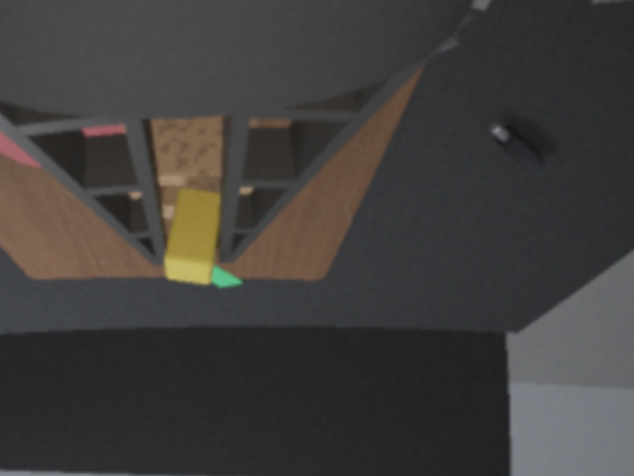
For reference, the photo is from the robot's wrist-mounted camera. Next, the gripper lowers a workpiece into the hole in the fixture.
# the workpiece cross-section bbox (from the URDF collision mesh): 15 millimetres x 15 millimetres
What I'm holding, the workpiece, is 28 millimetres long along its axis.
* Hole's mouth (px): x=183, y=195
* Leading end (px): x=201, y=201
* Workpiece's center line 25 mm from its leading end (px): x=189, y=264
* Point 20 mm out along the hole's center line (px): x=181, y=248
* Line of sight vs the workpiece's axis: 56°
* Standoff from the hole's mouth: 4 mm
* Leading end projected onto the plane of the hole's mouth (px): x=201, y=192

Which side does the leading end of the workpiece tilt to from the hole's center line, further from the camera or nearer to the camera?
Further

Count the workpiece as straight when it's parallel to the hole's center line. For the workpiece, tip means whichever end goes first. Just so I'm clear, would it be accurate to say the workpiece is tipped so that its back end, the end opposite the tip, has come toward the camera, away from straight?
Yes

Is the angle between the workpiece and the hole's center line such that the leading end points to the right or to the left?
Right

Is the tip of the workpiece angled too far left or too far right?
Too far right
